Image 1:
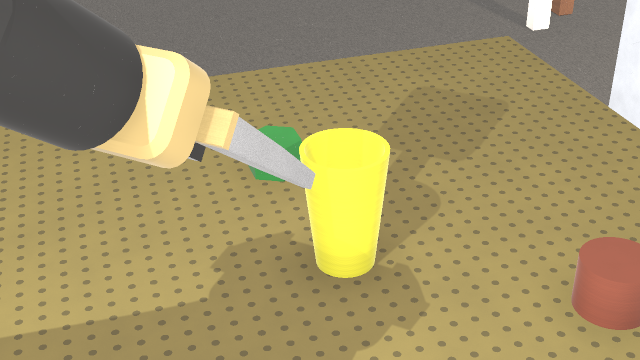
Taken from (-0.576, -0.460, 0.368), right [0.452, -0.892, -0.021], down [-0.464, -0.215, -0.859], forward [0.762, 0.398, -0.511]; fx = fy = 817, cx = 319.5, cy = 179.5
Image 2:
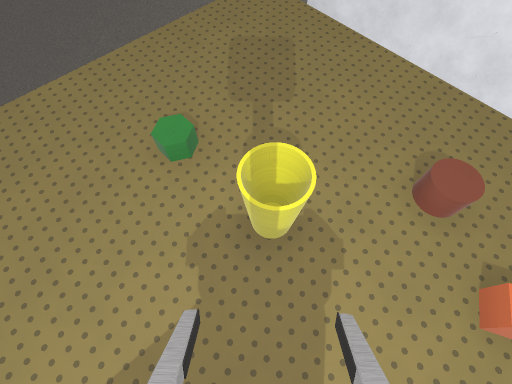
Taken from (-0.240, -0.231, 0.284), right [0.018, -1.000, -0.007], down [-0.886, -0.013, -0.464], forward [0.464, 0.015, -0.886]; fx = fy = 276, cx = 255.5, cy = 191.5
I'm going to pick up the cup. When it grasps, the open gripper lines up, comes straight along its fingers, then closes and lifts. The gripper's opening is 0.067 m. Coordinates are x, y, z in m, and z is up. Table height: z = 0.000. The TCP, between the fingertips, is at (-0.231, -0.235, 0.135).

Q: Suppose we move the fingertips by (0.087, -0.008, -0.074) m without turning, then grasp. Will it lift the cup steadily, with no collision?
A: No.
